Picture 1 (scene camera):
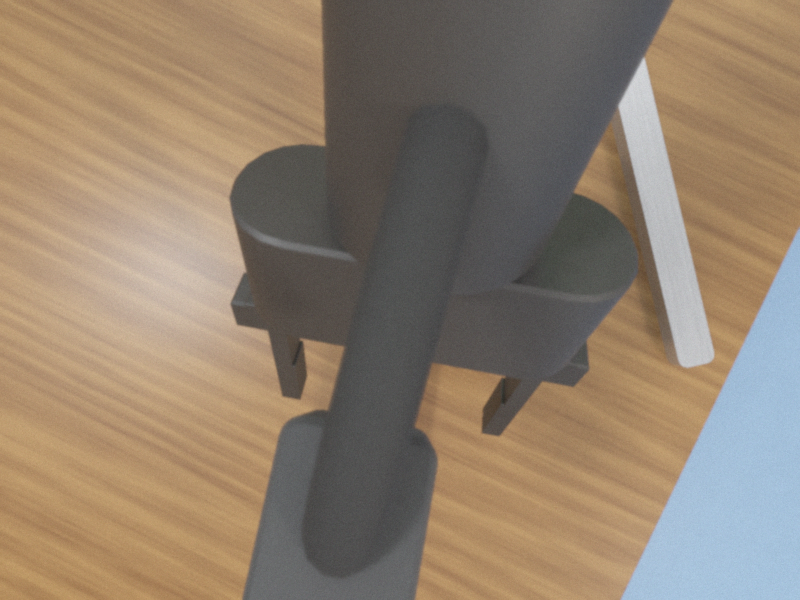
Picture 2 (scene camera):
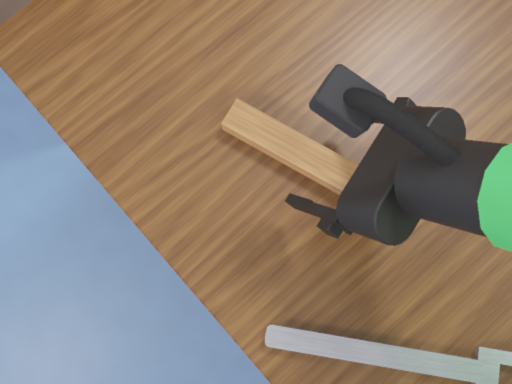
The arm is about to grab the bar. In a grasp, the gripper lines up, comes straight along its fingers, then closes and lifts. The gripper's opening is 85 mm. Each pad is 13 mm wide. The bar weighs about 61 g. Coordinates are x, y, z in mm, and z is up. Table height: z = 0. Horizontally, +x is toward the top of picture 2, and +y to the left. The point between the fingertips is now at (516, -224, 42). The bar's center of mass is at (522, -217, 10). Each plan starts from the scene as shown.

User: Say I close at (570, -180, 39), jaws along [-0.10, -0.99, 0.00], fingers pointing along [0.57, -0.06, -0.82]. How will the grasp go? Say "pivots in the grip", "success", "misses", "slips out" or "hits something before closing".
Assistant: misses

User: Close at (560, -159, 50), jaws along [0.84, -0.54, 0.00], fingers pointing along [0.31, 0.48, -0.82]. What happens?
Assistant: The fingers miss it, and close on air.

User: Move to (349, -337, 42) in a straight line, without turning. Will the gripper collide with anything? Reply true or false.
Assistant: false
